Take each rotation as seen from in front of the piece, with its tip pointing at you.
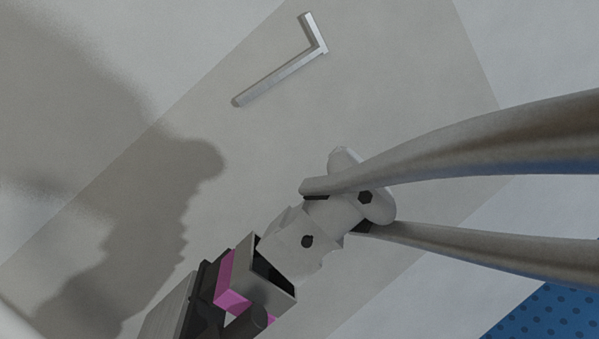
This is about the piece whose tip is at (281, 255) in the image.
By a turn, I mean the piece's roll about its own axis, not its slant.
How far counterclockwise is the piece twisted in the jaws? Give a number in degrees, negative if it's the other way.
17

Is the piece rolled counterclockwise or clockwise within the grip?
counterclockwise
